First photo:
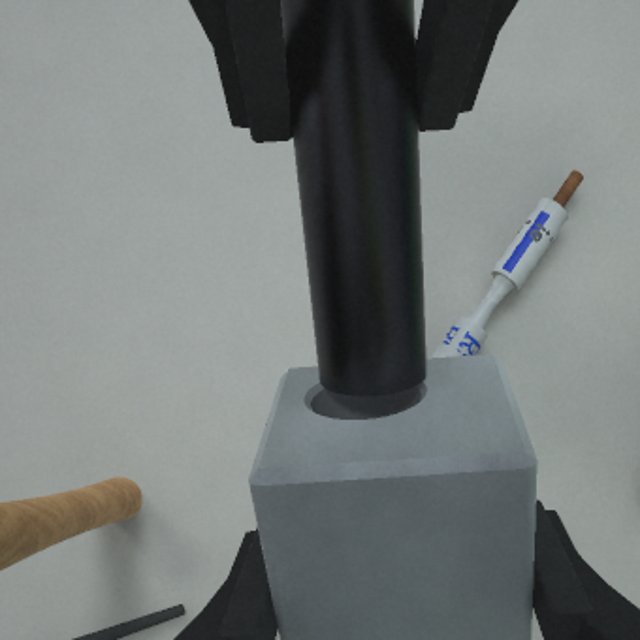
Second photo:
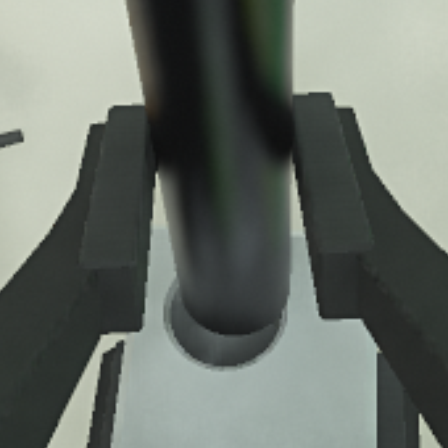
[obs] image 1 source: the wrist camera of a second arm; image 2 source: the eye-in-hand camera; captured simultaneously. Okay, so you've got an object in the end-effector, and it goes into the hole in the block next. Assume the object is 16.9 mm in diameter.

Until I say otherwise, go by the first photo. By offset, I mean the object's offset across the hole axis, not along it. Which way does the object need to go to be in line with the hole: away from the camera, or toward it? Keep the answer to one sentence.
It needs to go toward the camera.
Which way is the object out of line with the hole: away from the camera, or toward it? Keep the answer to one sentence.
It is out of line away from the camera.
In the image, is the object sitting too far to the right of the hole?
Yes
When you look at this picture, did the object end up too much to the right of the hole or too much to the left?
right
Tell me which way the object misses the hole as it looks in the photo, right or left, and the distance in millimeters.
Right, 1 millimeter
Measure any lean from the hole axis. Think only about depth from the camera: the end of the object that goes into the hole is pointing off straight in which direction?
Toward the camera
